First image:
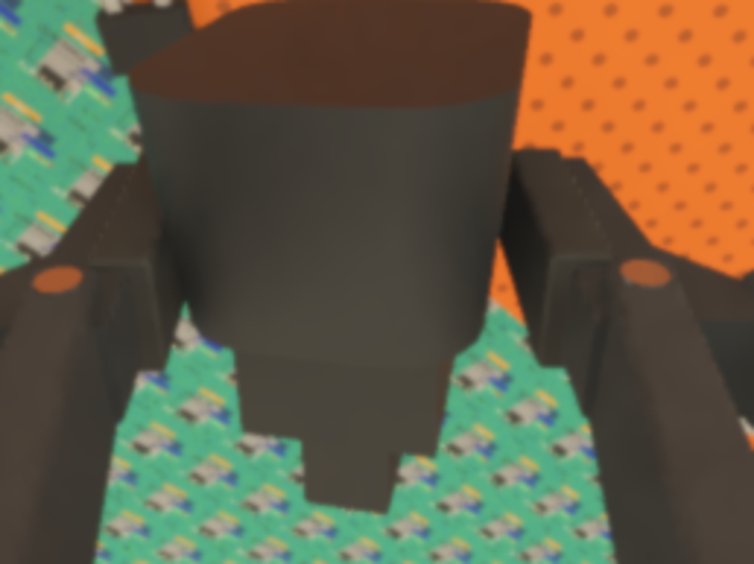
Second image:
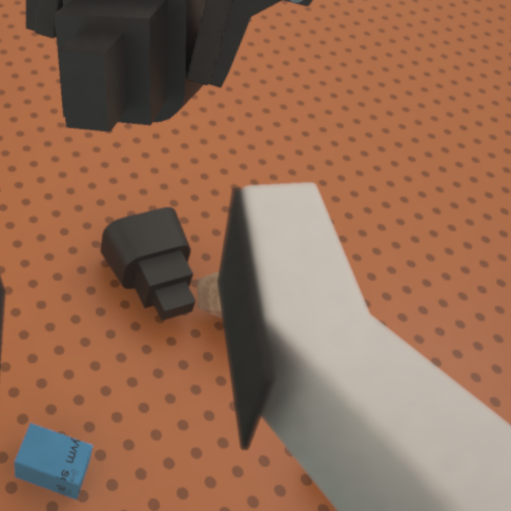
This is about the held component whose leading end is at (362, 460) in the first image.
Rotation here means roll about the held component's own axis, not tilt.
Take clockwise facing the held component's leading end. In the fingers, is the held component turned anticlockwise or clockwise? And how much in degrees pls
anticlockwise, 13°
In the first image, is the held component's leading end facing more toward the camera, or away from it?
away
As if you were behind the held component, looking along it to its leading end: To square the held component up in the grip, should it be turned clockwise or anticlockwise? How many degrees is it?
anticlockwise, 13°
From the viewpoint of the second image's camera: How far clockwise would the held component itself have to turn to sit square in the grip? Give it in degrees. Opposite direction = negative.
+13
